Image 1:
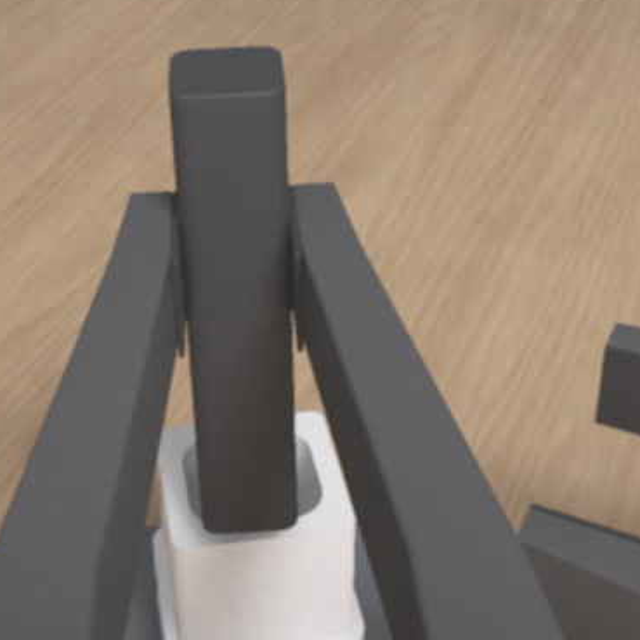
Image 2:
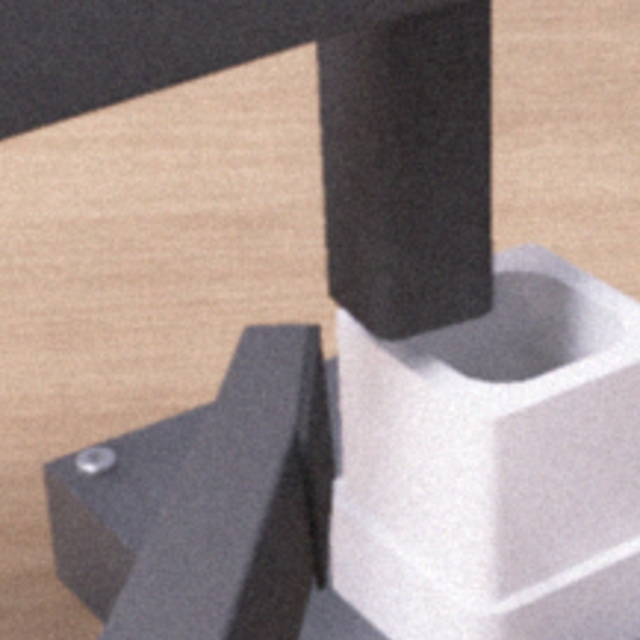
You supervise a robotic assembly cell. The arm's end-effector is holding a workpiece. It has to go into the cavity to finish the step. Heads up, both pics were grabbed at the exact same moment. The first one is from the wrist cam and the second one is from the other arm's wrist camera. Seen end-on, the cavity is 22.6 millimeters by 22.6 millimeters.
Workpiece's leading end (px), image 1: (248, 500)
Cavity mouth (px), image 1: (251, 476)
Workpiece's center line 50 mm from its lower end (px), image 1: (234, 233)
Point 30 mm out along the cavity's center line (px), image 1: (247, 333)
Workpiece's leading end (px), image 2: (410, 302)
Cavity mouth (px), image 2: (510, 325)
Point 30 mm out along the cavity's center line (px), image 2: (510, 85)
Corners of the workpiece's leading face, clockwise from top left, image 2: (318, 291), (436, 259), (502, 313), (381, 347)
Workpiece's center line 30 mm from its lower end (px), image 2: (403, 49)
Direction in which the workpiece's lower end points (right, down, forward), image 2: [-0.01, 0.87, 0.50]
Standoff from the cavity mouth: 6.3 mm
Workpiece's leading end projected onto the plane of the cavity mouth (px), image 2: (411, 350)
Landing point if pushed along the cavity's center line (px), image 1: (249, 529)
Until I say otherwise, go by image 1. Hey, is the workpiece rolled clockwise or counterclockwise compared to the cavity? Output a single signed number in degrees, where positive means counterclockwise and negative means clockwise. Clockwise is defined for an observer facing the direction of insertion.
-6.7
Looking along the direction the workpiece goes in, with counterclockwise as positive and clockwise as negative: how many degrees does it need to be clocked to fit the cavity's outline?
6.7°
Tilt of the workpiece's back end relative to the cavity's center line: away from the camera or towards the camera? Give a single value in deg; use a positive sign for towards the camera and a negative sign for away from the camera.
-0.5
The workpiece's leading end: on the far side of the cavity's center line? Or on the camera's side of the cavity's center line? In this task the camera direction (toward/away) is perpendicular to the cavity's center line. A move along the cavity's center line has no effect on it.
Camera's side
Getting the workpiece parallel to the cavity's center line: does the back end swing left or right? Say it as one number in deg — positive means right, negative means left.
+1.0
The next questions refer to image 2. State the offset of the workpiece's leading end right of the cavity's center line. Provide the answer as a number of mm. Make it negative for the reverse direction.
-11.4
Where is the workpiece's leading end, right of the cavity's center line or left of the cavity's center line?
Left
